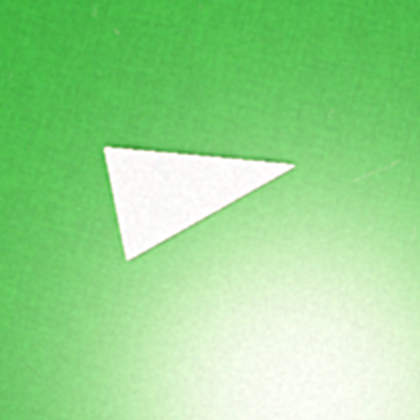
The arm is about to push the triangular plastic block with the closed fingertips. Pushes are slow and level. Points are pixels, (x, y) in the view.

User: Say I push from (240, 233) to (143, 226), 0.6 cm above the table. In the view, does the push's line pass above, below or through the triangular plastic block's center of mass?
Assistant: Below it

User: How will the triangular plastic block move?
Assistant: It slides, and turns clockwise by about 20° (seen from above).
